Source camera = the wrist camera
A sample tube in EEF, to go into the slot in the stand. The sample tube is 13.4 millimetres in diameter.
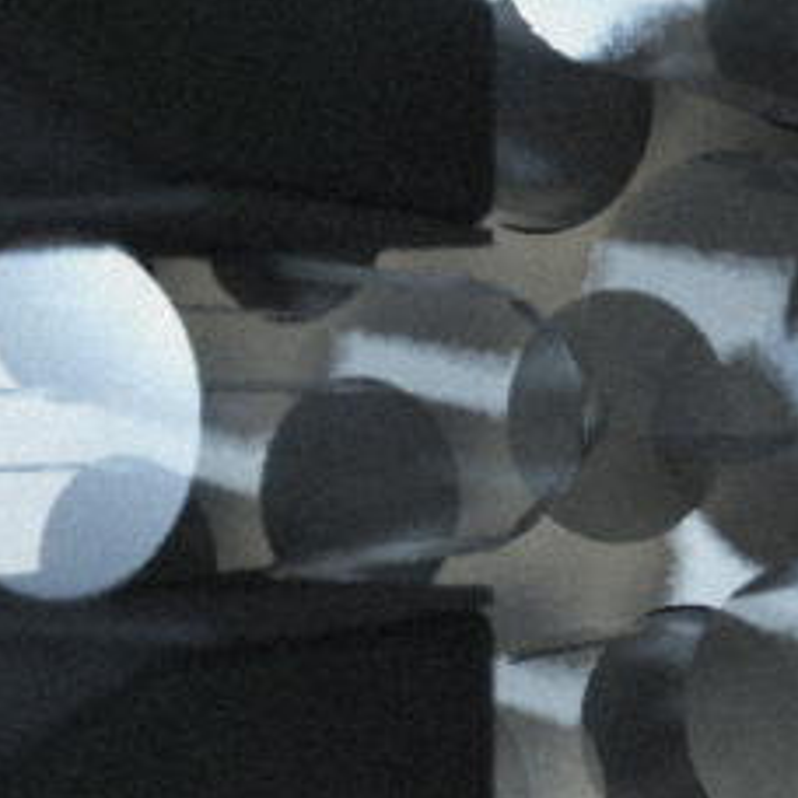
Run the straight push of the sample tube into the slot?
Yes. It's lined up and straight, so slide it straight in.
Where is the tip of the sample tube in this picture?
(582, 416)
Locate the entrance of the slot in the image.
(616, 416)
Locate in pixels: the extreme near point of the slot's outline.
(731, 415)
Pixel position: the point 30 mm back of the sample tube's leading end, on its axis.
(214, 416)
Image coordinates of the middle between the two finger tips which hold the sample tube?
(263, 416)
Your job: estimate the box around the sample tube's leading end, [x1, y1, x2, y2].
[555, 385, 609, 447]
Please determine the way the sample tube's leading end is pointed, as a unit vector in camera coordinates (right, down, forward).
[0.40, 0.00, 0.92]
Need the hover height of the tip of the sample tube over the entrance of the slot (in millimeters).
3.9 mm
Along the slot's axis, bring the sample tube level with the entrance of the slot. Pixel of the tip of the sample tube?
(617, 416)
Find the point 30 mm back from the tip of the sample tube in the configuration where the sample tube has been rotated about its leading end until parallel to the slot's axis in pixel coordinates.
(211, 418)
